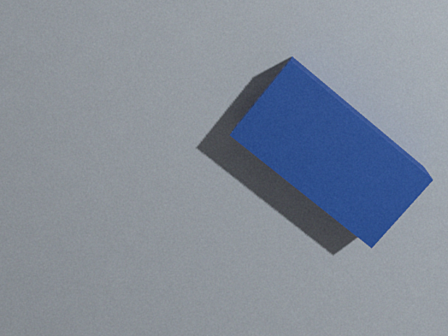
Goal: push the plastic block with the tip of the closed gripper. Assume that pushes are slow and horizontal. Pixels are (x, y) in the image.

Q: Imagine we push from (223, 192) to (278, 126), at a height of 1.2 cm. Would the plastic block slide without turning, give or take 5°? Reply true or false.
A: false
